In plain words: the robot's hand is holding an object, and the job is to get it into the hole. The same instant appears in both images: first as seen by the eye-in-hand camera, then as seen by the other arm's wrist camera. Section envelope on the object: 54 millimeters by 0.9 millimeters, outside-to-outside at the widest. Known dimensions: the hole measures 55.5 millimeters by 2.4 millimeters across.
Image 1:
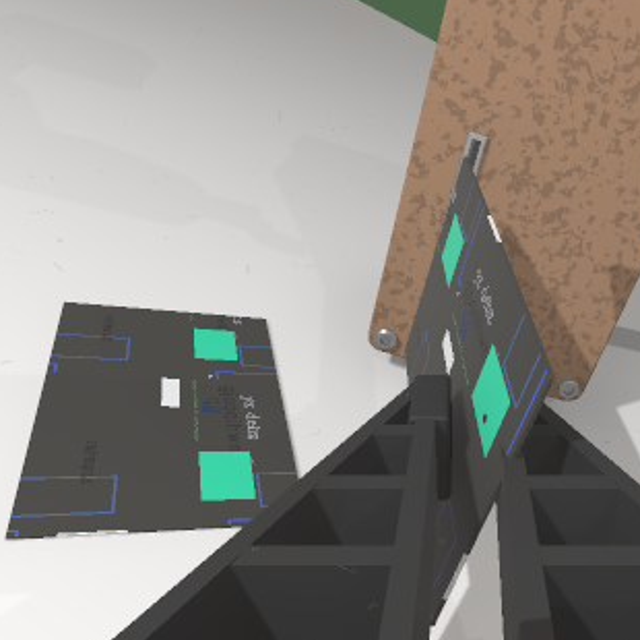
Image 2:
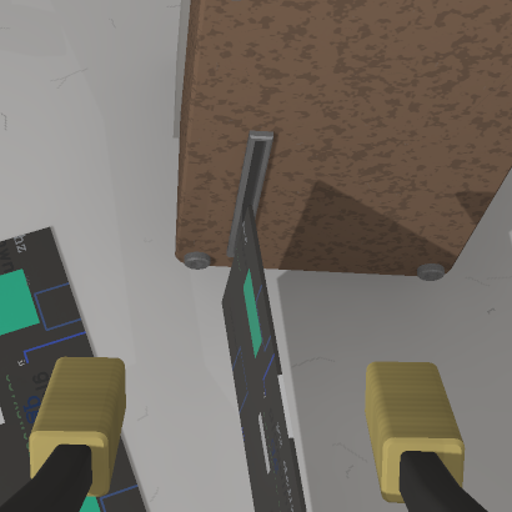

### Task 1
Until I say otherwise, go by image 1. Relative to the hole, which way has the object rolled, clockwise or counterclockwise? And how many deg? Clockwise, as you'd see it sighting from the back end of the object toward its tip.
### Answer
1.0 degrees clockwise
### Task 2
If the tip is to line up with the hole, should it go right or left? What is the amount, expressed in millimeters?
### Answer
3 mm right
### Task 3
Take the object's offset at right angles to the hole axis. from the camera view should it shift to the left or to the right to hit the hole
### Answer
to the right
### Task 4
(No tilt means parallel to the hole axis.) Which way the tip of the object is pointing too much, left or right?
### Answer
It points too much to the left.
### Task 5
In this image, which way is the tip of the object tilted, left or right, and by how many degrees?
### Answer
Left, 9.3 degrees
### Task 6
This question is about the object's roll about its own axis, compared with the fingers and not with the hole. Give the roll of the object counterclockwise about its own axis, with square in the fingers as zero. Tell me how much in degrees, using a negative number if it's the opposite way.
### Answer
-18.0
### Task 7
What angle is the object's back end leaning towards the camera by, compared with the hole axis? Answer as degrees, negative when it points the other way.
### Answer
-3.2
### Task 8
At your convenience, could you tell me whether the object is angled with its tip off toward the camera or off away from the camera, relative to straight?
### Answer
Toward
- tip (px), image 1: (433, 262)
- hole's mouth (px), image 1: (446, 244)
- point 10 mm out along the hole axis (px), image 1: (444, 258)
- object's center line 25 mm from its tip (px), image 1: (442, 312)
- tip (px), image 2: (235, 257)
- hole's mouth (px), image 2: (247, 203)
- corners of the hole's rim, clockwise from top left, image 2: (255, 140), (266, 141), (241, 256), (232, 255)
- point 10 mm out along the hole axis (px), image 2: (247, 244)
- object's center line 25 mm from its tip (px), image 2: (253, 368)
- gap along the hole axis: 13 mm
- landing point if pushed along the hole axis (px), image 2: (236, 204)
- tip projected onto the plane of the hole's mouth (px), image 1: (436, 244)
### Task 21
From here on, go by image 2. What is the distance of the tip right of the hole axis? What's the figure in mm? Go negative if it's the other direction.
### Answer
-3
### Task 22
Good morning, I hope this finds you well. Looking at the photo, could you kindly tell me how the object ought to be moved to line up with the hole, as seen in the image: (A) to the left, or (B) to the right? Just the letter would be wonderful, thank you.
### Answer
B
